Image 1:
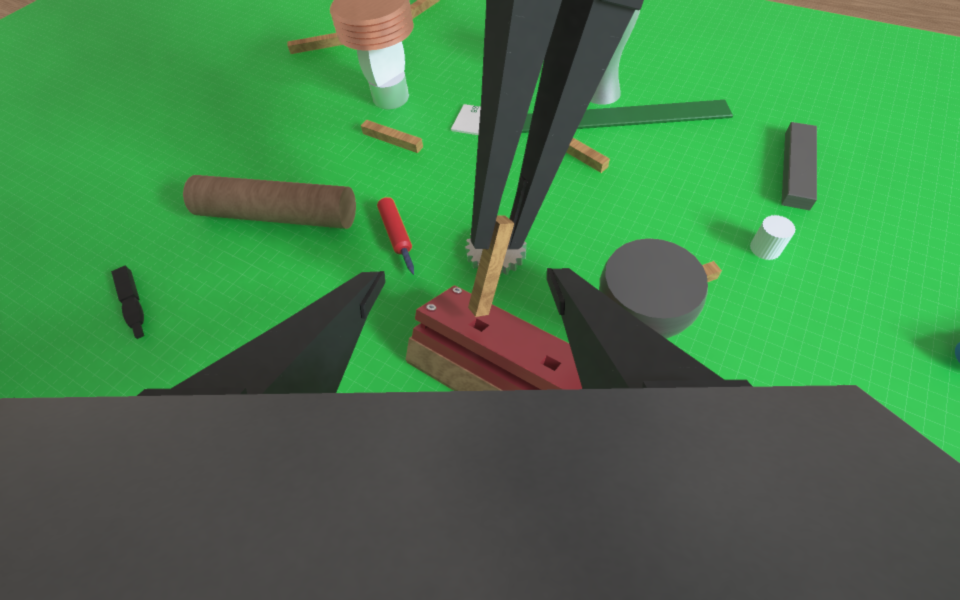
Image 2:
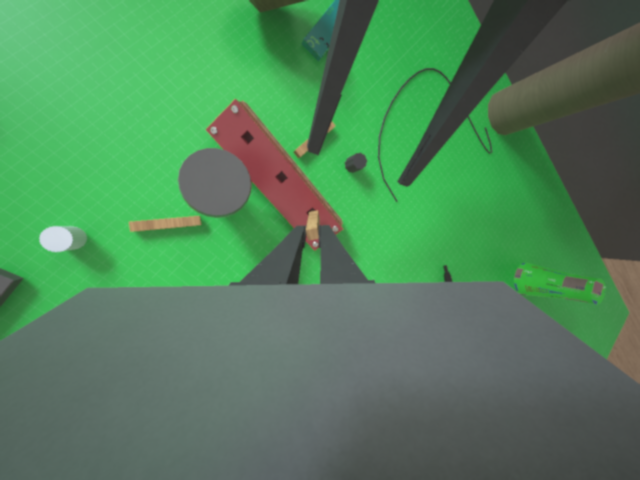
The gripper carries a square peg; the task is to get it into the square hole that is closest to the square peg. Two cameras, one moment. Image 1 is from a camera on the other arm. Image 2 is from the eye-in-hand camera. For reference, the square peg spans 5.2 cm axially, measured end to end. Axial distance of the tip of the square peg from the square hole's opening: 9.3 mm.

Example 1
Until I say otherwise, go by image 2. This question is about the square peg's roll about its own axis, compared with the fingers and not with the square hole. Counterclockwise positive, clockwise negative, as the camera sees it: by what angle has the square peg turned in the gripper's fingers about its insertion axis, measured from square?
10°

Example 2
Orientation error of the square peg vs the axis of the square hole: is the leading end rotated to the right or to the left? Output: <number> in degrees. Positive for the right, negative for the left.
+1
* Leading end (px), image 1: [478, 311]
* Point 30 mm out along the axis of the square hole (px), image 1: [491, 276]
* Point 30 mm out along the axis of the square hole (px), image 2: [311, 222]
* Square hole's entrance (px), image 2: [312, 213]
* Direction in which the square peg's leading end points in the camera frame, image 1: [-0.21, 0.82, 0.54]
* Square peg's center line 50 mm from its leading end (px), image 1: [501, 223]
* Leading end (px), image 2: [314, 215]
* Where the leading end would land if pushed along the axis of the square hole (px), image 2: [314, 212]
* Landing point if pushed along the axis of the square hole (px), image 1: [474, 325]

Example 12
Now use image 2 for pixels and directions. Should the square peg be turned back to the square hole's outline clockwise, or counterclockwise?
counterclockwise

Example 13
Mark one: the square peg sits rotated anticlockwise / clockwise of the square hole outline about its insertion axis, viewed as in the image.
clockwise
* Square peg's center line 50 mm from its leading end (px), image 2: [312, 233]
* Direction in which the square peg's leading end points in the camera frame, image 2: [0.01, -0.35, 0.94]

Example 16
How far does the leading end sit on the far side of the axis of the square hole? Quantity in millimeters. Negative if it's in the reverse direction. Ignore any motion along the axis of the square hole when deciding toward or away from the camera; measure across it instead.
-0.7
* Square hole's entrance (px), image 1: [478, 324]
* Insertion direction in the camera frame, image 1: [-0.20, 0.82, 0.53]
